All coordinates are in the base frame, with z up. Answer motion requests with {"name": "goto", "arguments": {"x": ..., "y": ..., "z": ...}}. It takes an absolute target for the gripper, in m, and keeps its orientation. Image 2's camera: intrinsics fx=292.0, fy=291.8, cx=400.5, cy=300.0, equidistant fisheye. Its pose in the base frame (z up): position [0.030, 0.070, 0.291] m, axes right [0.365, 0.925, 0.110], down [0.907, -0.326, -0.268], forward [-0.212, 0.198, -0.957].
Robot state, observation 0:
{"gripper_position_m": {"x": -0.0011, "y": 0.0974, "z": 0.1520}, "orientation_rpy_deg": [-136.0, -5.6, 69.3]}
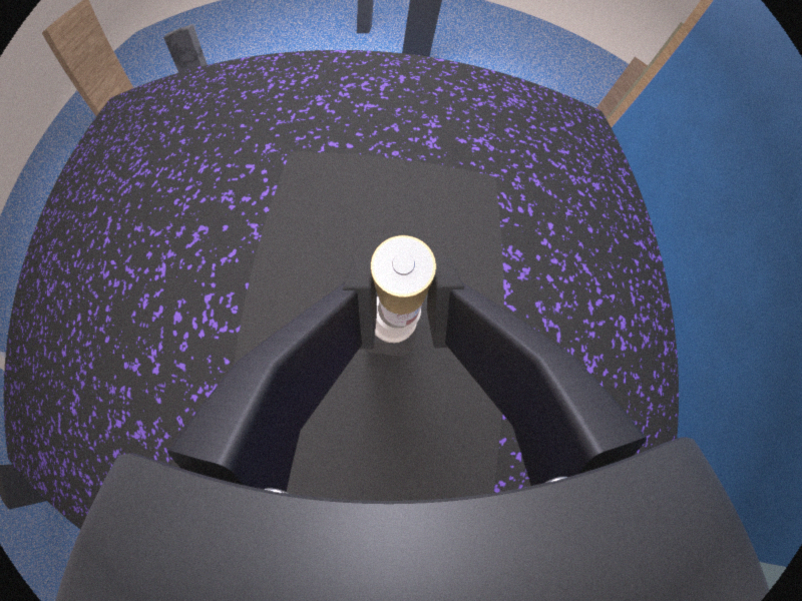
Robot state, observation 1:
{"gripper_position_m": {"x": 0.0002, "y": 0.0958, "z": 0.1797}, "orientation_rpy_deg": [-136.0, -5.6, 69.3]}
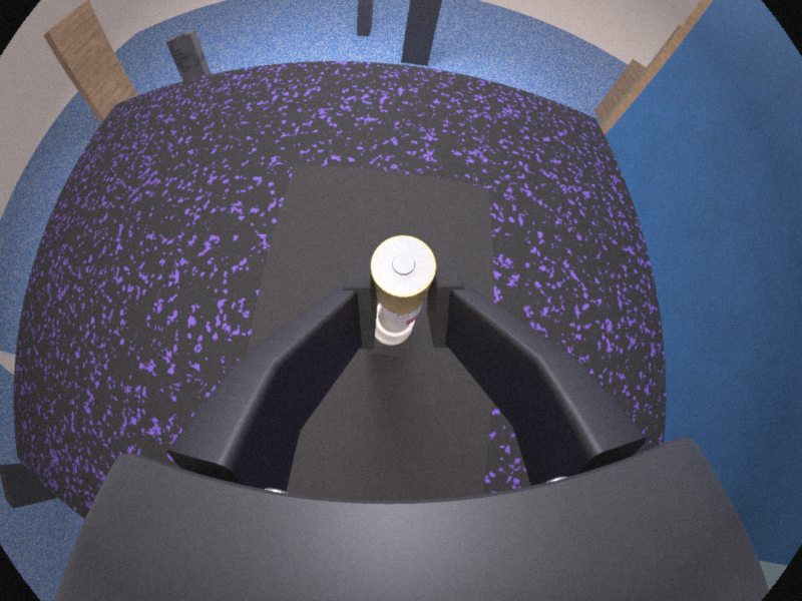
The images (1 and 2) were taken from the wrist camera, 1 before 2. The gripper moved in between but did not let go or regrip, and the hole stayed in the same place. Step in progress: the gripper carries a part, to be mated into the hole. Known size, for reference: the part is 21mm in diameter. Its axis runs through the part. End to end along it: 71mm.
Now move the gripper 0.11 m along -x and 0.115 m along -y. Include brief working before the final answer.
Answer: Now at {"x": 0.0002, "y": 0.0958, "z": 0.1797}
Move by {"x": -0.1100, "y": -0.1150, "z": 0.0000}
x: 0.0002 - 0.1100 = -0.1098
y: 0.0958 - 0.1150 = -0.0192
z: 0.1797 + 0.0000 = 0.1797
So: {"name": "goto", "arguments": {"x": -0.1098, "y": -0.0192, "z": 0.1797}}
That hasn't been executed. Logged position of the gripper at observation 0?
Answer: {"x": -0.0011, "y": 0.0974, "z": 0.1520}
